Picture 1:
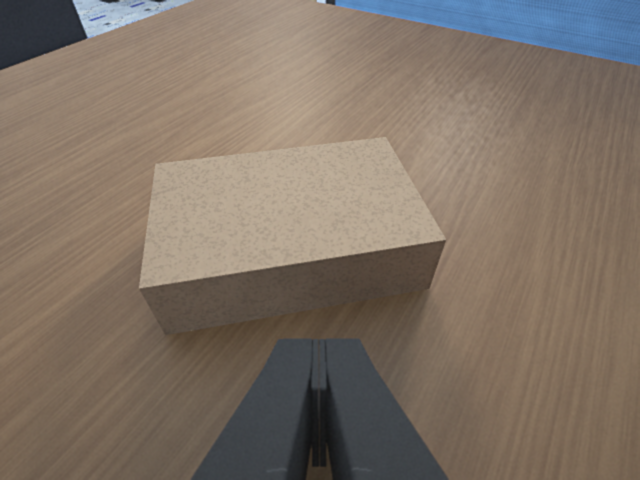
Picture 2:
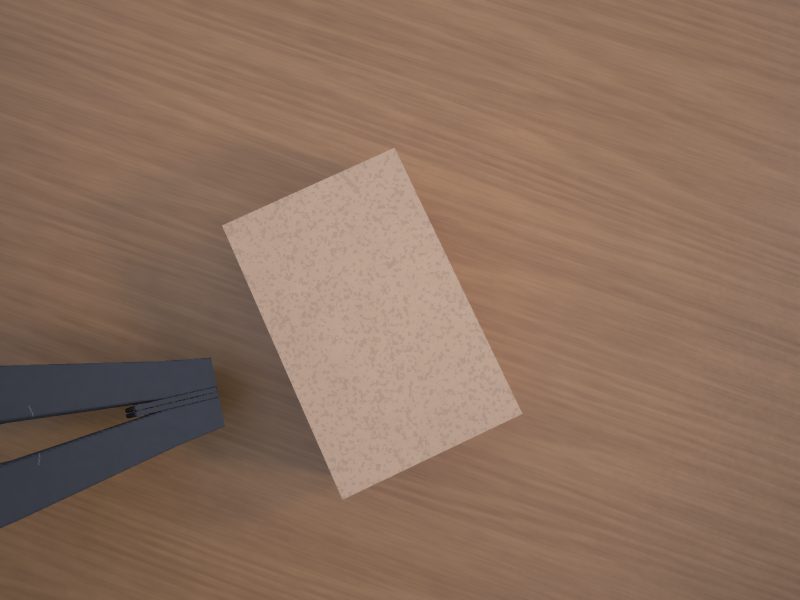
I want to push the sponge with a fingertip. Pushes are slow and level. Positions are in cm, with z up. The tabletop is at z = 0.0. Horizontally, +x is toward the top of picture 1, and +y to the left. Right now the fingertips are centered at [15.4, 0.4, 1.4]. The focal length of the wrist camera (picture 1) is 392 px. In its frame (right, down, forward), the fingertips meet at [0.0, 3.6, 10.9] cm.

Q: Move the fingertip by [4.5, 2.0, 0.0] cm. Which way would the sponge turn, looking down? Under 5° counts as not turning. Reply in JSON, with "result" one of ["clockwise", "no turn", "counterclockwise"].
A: {"result": "clockwise"}
